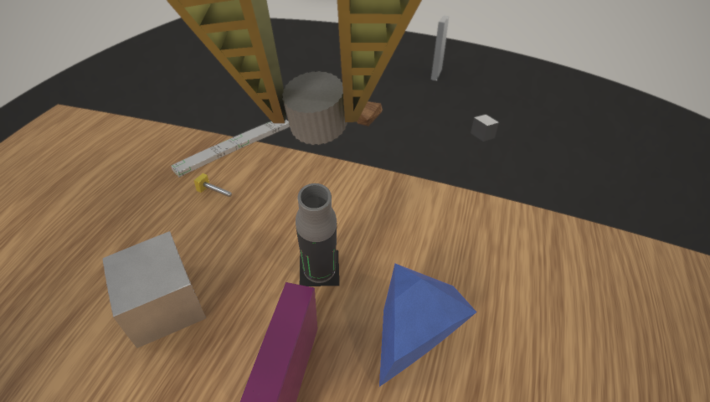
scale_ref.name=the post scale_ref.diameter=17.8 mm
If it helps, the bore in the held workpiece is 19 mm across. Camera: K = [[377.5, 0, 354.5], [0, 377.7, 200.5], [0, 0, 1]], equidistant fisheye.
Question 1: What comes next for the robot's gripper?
Tilt the held workpiece's back end 6° right and 2° away from the camera, pivoting on its leading end. Shift the held workpiece 3.3 mm left and 2.5 mm away from the camera. Then slide it straight on.
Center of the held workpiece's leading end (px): (318, 122)
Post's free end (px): (314, 196)
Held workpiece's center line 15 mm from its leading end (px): (313, 95)
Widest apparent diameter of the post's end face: 34 px
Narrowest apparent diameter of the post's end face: 28 px
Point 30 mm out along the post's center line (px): (312, 159)
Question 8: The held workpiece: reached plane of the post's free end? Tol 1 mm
No
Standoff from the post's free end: 55.9 mm
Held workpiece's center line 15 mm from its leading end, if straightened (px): (318, 94)
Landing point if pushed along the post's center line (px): (321, 200)
